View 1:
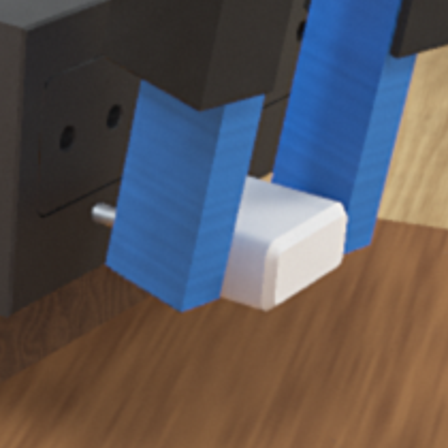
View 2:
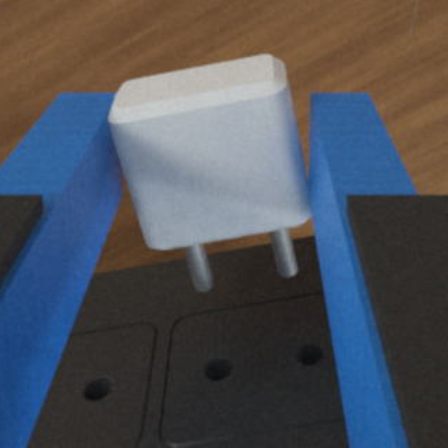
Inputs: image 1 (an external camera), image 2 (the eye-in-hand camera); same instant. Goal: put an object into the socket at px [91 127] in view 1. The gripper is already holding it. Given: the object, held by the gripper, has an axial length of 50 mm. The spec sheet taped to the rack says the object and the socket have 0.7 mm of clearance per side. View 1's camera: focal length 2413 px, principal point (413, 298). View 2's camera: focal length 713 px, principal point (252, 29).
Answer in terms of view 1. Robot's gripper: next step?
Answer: Shift the object 14.0 mm up in the image and 8.5 mm closer to the camera. Then push it straight in.
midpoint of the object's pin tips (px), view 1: (118, 200)
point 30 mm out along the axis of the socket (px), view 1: (205, 160)
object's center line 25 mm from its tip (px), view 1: (213, 228)
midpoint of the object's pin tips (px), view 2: (246, 279)
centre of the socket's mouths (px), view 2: (263, 360)
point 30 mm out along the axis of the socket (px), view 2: (233, 243)
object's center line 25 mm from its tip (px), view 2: (222, 186)
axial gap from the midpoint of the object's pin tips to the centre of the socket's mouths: 7.2 mm
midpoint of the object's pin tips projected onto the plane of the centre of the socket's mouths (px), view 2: (253, 304)
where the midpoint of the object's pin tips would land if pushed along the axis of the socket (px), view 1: (92, 192)
